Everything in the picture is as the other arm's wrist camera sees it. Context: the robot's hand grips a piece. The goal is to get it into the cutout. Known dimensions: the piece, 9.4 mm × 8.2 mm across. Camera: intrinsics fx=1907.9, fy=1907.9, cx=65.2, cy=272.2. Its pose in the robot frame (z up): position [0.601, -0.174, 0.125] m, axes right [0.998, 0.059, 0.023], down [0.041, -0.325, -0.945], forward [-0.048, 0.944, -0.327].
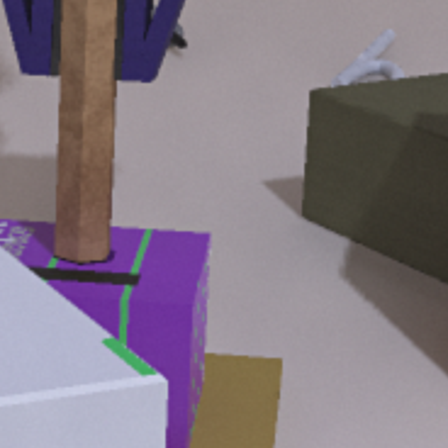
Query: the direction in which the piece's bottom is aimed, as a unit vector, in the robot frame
[-0.01, 0.00, -1.00]
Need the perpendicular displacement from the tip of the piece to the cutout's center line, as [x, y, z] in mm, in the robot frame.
[0.3, -0.1, 0.0]
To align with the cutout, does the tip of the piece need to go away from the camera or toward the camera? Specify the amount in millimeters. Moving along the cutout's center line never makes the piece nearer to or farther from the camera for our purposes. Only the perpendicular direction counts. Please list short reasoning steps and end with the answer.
Bottom at [82, 252], cutout at [84, 254]
Gap along the axis ≈ 0.2 mm
Pushed straight in, it lands at [82, 253]
Its miss has a component of 0.3 px away from the camera
Scale that way ≈ 2.03 px/mm
Offset = 0.3 / 2.03 = 0.1 mm
Answer: toward, 0.1 mm
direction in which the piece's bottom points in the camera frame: [-0.03, 0.94, 0.33]
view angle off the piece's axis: 71°
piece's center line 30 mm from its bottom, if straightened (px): [87, 65]
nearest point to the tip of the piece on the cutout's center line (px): [84, 253]
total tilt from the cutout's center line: 0°
